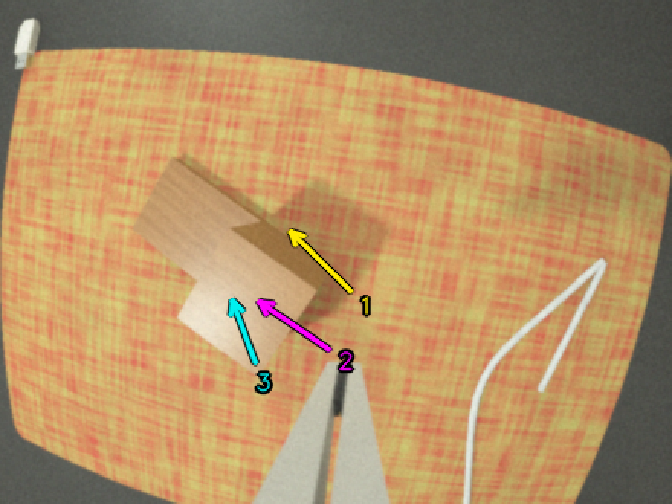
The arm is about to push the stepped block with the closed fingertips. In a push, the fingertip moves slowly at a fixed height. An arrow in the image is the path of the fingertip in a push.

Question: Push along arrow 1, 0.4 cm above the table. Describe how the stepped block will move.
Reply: It slides, and turns counterclockwise by about 30° (seen from above).
